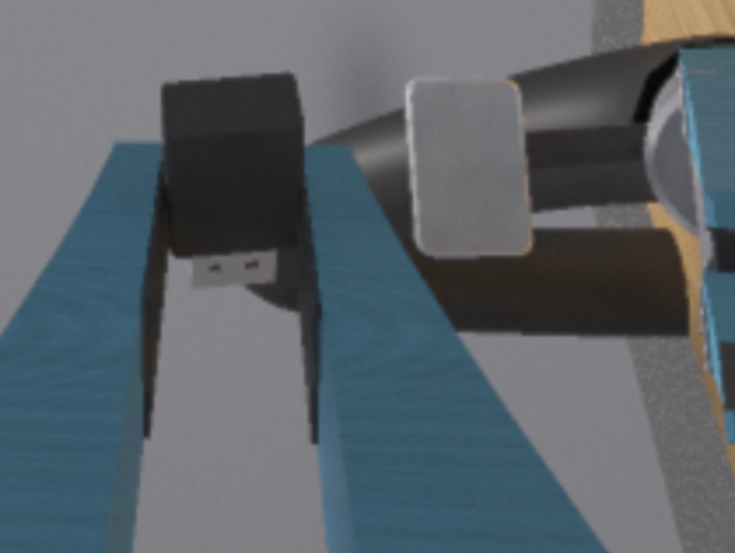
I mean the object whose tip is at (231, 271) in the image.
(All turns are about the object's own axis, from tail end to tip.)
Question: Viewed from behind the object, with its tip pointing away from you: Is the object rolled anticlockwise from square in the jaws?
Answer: Yes
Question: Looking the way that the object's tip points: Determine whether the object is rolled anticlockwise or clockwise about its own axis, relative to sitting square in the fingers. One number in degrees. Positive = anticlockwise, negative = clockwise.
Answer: +7
